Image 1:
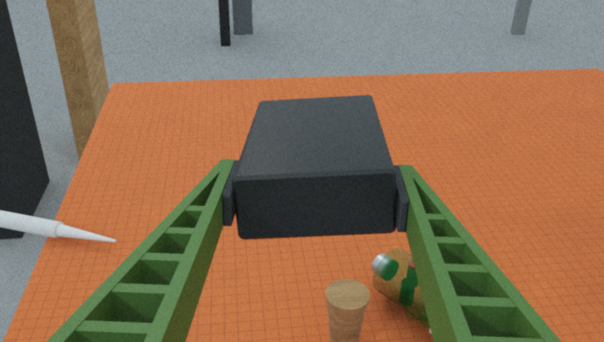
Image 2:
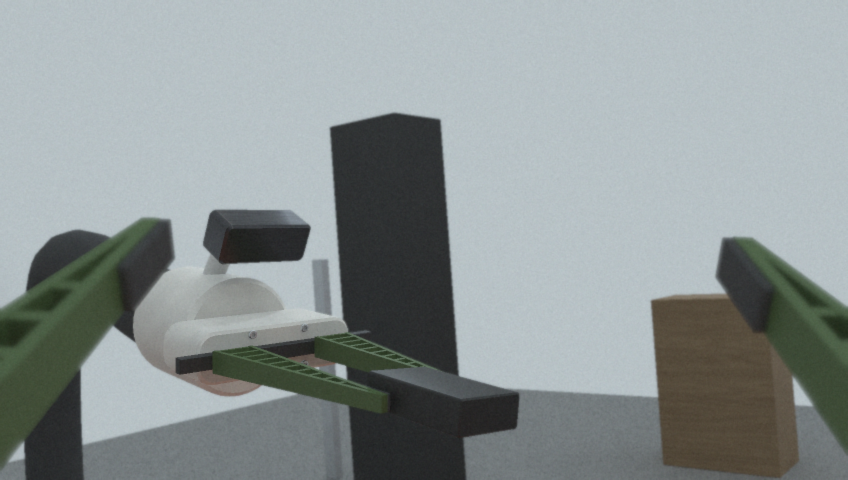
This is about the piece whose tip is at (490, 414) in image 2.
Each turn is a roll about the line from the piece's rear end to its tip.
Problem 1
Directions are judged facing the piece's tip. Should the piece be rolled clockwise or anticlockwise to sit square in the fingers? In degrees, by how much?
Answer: 5° anticlockwise
